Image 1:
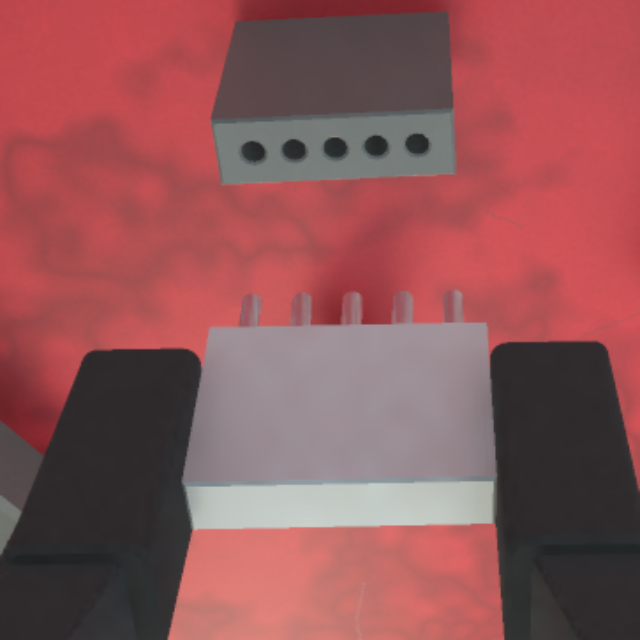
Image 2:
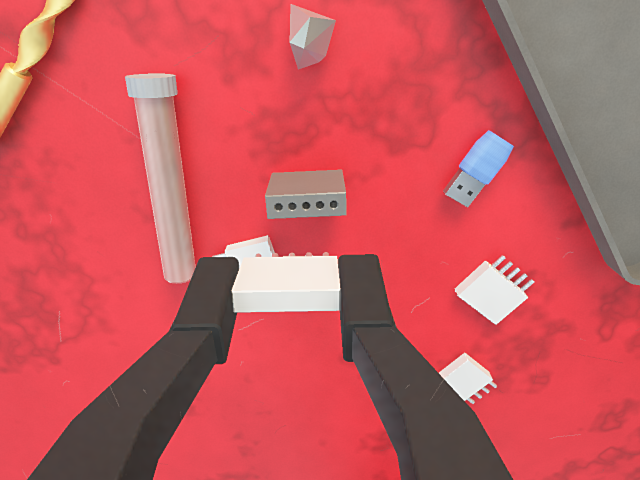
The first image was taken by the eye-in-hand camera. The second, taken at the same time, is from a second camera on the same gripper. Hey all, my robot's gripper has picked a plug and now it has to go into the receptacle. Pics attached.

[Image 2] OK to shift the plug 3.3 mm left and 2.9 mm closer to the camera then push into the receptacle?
No. That move goes the wrong way. Tilt the plug's rear end 3° farther from the camera, pivoting on its leading end. Shift the plug 3.3 mm right and 2.9 mm closer to the camera. Then push it straight in.
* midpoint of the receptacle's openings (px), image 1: (335, 148)
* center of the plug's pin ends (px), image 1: (352, 299)
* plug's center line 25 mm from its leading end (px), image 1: (342, 486)
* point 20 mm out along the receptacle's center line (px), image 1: (326, 240)
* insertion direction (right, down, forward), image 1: [-0.02, -0.60, 0.80]
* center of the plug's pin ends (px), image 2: (292, 255)
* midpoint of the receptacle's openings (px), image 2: (306, 206)
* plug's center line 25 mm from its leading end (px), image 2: (286, 297)
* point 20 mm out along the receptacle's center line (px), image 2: (304, 228)
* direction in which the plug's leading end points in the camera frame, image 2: [-0.01, -0.38, 0.92]
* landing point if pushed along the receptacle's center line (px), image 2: (296, 212)
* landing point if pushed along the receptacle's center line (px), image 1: (363, 130)

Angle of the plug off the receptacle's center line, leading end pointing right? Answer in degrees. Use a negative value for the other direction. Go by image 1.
0
